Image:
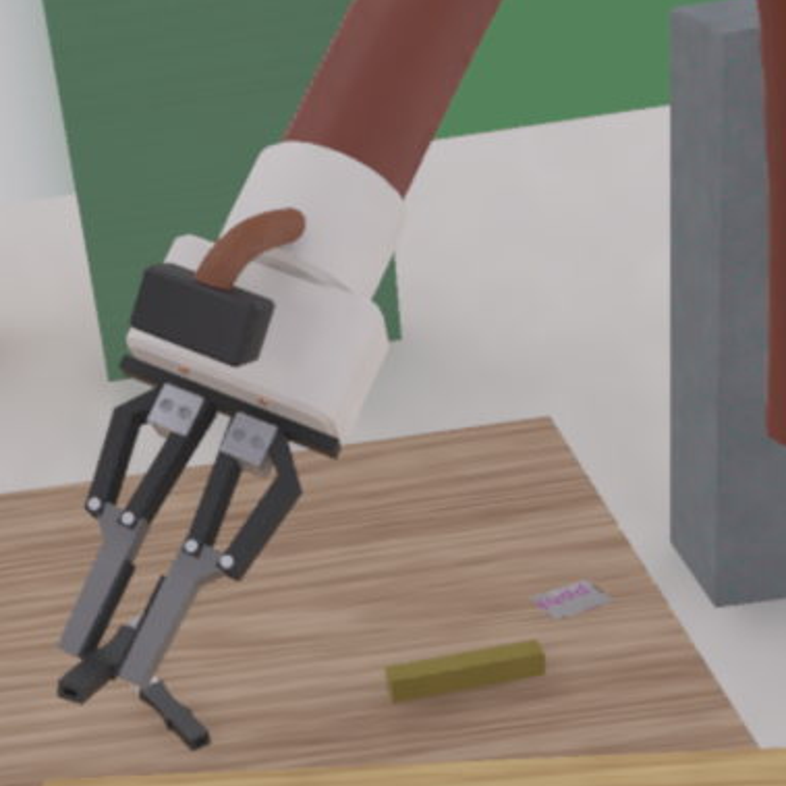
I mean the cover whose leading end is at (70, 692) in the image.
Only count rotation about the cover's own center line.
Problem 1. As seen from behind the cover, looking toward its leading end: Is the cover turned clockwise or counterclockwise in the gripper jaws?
clockwise
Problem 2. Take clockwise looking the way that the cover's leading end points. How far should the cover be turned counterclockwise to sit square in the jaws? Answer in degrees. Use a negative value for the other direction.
11
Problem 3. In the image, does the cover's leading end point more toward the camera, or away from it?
toward
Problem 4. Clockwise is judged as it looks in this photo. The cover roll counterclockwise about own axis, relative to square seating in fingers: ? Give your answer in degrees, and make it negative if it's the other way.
11
